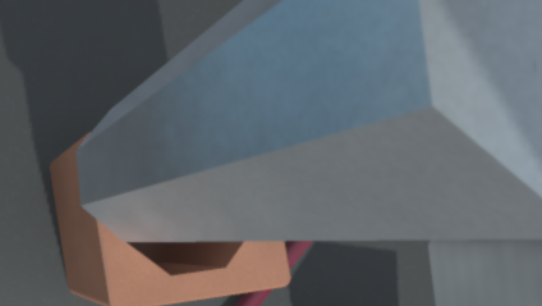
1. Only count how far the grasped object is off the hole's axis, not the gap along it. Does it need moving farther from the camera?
Yes.

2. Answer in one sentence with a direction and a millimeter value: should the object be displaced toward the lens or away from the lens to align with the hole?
It should be displaced 10.3 mm away from the lens.

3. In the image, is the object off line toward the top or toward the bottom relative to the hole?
Toward the top

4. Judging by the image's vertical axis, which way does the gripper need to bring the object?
Down

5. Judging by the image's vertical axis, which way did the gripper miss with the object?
Up
